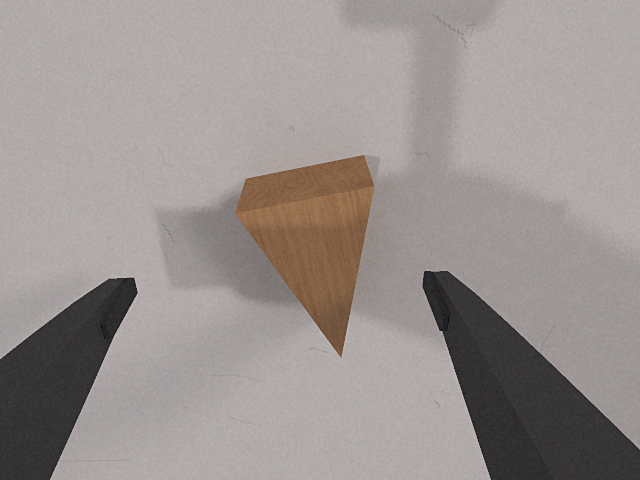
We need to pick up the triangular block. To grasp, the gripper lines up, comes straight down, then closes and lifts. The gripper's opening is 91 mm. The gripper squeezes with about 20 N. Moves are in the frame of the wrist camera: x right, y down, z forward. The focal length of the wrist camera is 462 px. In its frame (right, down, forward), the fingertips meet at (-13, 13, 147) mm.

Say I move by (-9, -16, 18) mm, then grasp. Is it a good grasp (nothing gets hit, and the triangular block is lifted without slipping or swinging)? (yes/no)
yes

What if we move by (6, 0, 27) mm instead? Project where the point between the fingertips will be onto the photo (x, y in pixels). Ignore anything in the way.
(302, 275)

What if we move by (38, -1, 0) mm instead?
(398, 278)

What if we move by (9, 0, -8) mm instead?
(306, 283)

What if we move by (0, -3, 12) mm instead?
(283, 268)
